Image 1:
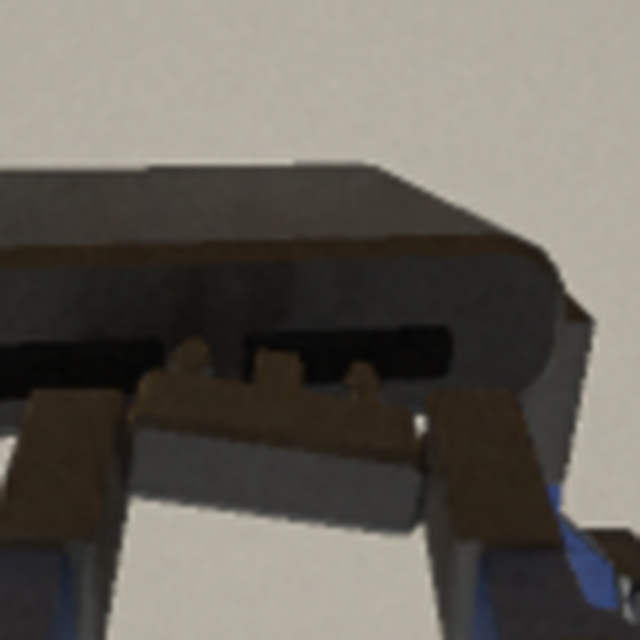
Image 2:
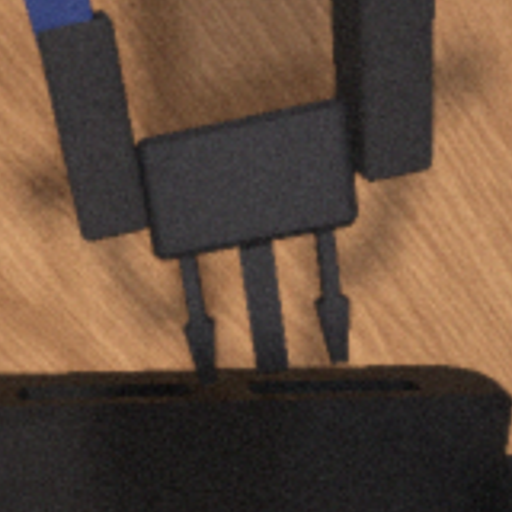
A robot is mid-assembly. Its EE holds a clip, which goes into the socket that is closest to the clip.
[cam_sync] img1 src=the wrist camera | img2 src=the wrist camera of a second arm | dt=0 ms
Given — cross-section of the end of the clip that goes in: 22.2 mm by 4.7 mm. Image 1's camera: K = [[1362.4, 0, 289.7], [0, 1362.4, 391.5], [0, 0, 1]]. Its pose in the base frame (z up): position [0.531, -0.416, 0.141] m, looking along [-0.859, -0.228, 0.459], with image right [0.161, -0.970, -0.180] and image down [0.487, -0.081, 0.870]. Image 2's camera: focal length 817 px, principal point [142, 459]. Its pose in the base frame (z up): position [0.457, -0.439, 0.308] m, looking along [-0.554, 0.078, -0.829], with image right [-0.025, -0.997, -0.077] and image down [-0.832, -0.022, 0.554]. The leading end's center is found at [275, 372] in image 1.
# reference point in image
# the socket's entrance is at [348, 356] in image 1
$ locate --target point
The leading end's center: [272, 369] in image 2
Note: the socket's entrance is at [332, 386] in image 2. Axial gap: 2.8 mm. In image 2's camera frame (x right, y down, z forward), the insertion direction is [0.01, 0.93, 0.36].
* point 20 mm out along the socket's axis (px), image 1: [398, 410]
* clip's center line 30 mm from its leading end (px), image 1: [274, 470]
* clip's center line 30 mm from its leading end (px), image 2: [239, 139]
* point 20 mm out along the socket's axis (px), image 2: [344, 238]
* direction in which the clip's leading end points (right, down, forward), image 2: [0.19, 0.91, 0.37]
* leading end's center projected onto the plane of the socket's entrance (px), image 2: [271, 388]
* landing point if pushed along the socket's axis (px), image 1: [270, 365]
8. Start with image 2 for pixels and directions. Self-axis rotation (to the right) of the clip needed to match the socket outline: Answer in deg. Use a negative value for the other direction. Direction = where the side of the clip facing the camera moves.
8.5
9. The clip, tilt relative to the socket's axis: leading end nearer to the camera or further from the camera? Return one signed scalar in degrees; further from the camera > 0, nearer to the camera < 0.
3.3
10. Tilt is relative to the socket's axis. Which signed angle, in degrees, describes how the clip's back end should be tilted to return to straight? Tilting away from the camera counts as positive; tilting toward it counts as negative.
+3.3°
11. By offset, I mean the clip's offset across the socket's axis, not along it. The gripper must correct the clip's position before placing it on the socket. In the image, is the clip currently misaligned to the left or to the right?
To the left
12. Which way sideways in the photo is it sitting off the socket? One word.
left
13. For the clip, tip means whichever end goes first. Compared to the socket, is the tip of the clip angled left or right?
Right.
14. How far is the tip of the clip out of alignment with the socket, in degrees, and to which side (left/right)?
10.4 degrees, right
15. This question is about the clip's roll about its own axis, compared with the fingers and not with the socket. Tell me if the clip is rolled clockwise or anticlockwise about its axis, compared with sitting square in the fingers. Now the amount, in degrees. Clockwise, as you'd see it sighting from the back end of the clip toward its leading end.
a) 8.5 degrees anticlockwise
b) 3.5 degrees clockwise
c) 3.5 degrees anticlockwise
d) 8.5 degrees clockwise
d
